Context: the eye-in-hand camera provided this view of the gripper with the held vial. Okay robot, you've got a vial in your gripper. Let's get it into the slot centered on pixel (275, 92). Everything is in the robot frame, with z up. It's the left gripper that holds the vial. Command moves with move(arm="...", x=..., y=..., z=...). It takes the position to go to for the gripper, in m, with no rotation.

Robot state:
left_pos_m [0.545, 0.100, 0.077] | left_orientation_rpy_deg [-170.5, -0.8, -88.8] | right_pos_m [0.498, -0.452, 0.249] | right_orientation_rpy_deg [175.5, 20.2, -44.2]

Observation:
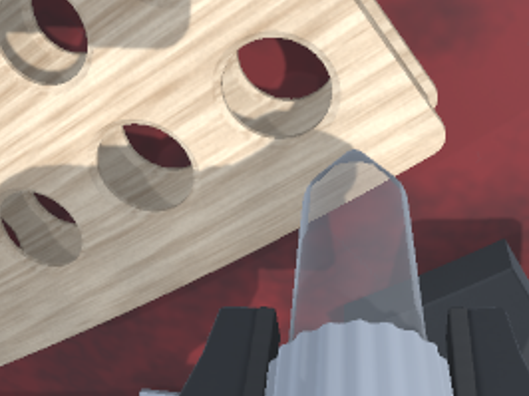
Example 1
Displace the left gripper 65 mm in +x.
move(arm="left", x=0.610, y=0.100, z=0.077)

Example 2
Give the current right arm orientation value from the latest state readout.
[175.5, 20.2, -44.2]
